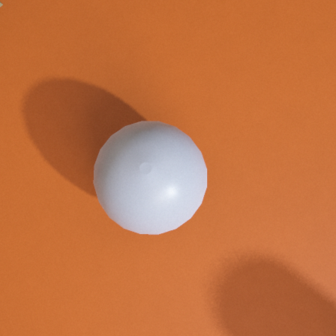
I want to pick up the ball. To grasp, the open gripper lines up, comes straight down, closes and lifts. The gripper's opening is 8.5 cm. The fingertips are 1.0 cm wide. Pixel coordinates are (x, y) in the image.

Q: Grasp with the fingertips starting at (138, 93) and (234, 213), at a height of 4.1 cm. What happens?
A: It slips out of the fingers as they lift.
